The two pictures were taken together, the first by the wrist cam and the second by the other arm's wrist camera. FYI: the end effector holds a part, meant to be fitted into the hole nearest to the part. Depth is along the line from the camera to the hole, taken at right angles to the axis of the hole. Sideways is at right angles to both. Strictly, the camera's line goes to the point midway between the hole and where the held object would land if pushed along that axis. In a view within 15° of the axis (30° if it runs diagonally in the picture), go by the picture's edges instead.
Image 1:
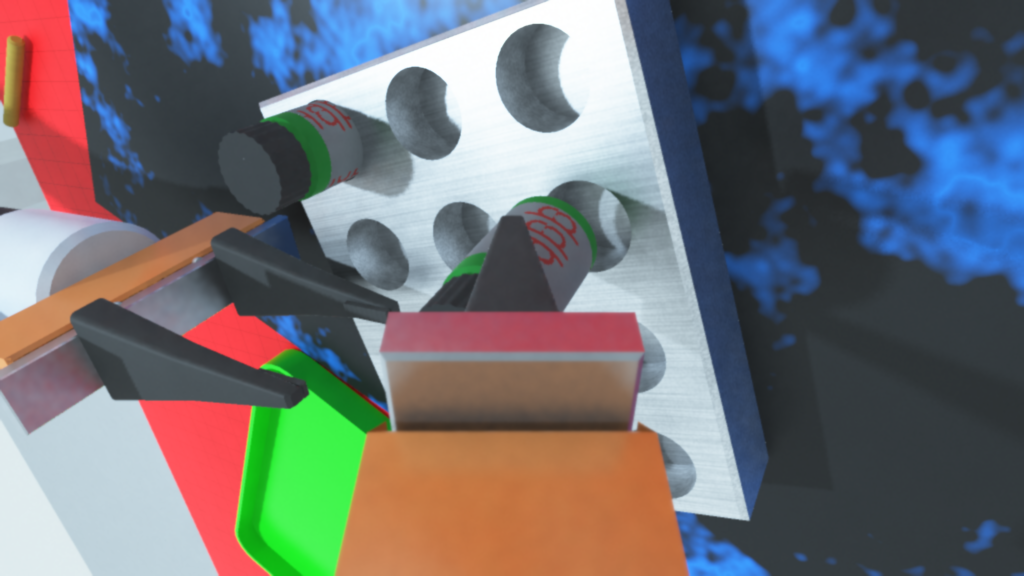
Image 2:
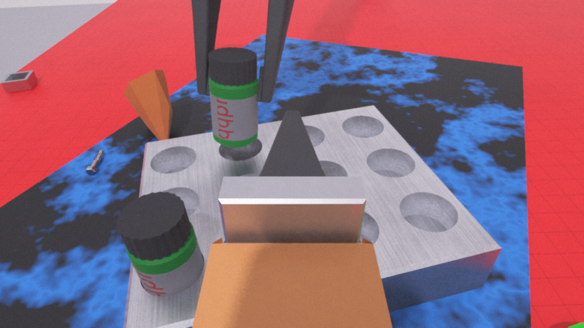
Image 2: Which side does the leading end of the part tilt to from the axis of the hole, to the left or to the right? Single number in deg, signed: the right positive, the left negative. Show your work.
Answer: Leading end at (235, 137)
50 mm back along its center line: (232, 56)
If it were straight, that would be at (222, 58)
The difference has a component of 10.2 px to the right
At about 1.92 px/mm, that's 10.2 / 1.92 = 5.3 mm
Its back end leans asin(5.3 / 50) = 6° that way, so its leading end points to the left
=> -6
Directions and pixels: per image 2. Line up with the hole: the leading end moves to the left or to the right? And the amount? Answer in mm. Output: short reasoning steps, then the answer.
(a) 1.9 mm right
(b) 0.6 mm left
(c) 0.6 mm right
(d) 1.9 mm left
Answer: Leading end at (235, 137), hole at (240, 147)
Gap along the axis ≈ 10.7 mm
Pushed straight in, it lands at (238, 151)
Its miss has a component of 3.1 px to the left
Scale that way ≈ 1.61 px/mm
Offset = 3.1 / 1.61 = 1.9 mm
=> a
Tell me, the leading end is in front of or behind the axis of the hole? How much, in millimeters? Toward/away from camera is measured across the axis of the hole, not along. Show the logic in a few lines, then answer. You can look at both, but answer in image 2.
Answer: Image 2: leading end at (235, 137), hole at (240, 147)
Image 1: leading end at (552, 237), hole at (584, 227)
Let g be the gap along the axis, d the offset away from image 2's camera, and s the offset to the right in image 2
s ≈ -1.9 mm
In image 2 it looks 6.4 mm out along the axis: 0.82 g + 0.57 d = 6.4
In image 1 it looks 7.9 mm out along the axis: 0.55 g - 0.7 d + 0.46 s = 7.9
Solving: g = 10.7 mm, d = -4.1 mm
=> in front, 4.1 mm
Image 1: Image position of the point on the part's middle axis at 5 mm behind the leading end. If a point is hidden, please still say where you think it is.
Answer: (545, 246)
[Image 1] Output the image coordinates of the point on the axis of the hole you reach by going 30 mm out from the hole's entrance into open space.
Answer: (534, 274)
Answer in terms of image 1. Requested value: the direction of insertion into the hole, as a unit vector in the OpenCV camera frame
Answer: [0.49, -0.45, 0.75]
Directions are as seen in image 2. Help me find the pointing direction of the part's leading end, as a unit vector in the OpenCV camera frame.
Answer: [-0.06, 0.82, 0.57]
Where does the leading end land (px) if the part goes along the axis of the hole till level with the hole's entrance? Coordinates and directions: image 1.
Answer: (569, 222)
